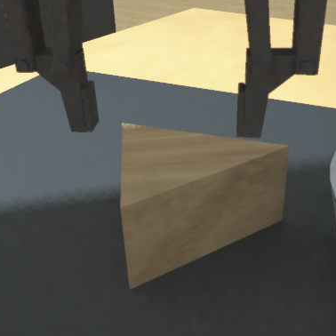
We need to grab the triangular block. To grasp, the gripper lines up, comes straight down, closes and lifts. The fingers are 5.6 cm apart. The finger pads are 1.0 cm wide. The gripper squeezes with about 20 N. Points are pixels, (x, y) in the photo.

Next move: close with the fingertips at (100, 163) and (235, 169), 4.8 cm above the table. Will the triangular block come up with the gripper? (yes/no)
no
